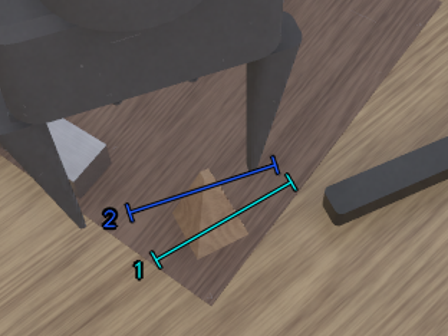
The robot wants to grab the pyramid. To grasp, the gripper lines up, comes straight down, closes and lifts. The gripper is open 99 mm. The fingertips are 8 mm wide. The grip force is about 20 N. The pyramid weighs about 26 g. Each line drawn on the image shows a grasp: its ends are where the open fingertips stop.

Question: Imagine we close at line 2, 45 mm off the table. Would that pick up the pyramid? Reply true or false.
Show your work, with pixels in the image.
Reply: Open fingertips: (129, 212) and (275, 165)
Way in: clear.
The fingers overlap it by 26 mm from their tips.
Width at the pads: 17 mm
Once gripped, the pads press on it about 15° from head-on.
Weight: about 26 g
Center of mass: (209, 210), 4 mm horizontally from the middle of where it's gripped
The pads can hold that.
Answer: true
